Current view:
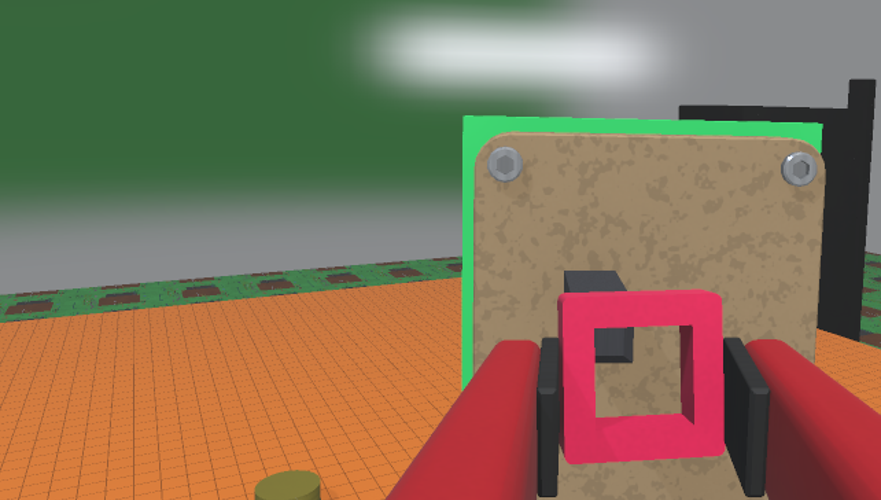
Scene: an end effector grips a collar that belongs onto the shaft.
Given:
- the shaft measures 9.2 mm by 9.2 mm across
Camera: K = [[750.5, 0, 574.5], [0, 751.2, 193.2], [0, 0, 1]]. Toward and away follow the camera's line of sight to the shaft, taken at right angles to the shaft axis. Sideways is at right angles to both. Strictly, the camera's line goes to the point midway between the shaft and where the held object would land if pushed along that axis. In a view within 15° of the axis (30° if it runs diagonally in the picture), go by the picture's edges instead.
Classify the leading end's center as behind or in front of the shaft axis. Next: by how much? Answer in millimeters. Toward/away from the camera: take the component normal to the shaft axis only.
2.0 mm behind

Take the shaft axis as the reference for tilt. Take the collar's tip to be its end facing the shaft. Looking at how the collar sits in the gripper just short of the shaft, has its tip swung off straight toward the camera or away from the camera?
Its tip has swung 7° away from the camera.

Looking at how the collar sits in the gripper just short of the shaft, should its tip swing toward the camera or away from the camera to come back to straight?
Its tip should swing 7° toward the camera.

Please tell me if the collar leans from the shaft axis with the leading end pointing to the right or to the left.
Left

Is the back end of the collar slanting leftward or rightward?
It slants rightward.

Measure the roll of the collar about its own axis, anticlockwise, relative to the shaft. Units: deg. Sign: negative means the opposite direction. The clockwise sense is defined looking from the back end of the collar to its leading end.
1
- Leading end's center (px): (634, 367)
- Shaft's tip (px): (604, 336)
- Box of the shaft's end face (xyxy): [584, 317, 624, 355]
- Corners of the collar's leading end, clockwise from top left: (557, 292), (706, 288), (710, 441), (559, 449)
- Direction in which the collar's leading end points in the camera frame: [-0.13, 0.04, 0.99]

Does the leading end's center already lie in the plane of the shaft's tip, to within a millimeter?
No
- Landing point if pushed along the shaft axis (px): (623, 342)
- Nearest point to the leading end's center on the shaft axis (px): (613, 361)
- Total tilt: 9 deg
